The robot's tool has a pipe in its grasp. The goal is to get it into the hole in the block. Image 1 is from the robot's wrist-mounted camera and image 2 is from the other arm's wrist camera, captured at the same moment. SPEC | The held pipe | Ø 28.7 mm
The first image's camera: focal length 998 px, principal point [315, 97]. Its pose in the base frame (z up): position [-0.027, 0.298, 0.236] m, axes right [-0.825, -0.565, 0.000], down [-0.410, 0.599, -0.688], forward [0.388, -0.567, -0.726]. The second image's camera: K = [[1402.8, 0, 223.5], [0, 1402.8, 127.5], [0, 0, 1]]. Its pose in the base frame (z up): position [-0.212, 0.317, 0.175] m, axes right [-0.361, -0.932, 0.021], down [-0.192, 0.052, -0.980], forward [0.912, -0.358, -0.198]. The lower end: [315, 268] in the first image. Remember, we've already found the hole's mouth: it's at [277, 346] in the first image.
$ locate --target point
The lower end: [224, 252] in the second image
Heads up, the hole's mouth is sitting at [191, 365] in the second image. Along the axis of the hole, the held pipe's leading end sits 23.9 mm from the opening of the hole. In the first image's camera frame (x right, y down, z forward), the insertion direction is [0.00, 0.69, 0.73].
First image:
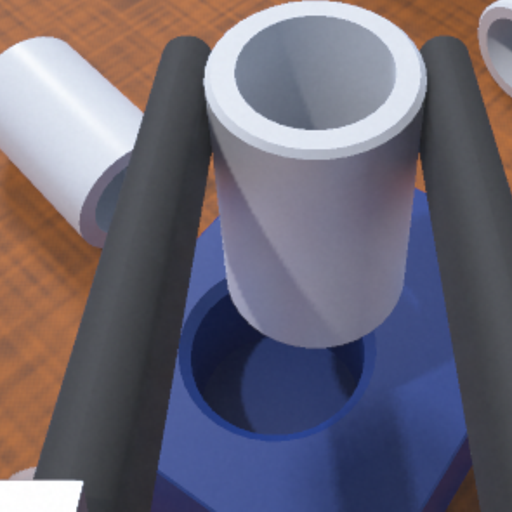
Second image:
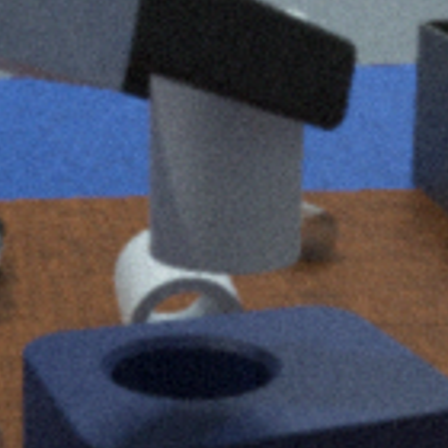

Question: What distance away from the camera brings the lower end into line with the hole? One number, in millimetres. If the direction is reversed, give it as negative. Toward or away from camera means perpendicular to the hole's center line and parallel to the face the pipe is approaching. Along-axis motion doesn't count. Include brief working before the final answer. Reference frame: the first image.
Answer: The first image: lower end at [315, 268], hole at [277, 346]
The second image: lower end at [224, 252], hole at [191, 365]
Let g be the gap along the axis, d the offset away from the first image's camera, and s the offset to the right in the first image
s ≈ 6.8 mm
In the first image it looks 11.8 mm out along the axis: 0.49 g + 0.87 d - 0.03 s = 11.8
In the second image it looks 21.1 mm out along the axis: 0.93 g + 0.3 d - 0.2 s = 21.1
Solving: g = 24.1 mm, d = 0.2 mm
Answer: -0.2
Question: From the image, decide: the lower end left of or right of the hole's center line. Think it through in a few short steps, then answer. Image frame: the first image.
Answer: Lower end at [315, 268], hole at [277, 346]
Gap along the axis ≈ 23.9 mm
Pushed straight in, it lands at [315, 343]
Its miss has a component of 38.0 px right
Scale that way ≈ 5.61 px/mm
Offset = 38.0 / 5.61 = 6.8 mm
Answer: Right
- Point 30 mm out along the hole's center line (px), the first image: [272, 249]
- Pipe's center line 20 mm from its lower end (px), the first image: [315, 191]
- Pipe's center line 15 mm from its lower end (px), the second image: [225, 174]
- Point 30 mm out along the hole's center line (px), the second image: [193, 215]
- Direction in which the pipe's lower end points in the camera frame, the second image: [-0.02, 0.98, 0.20]
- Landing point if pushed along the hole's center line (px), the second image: [221, 372]
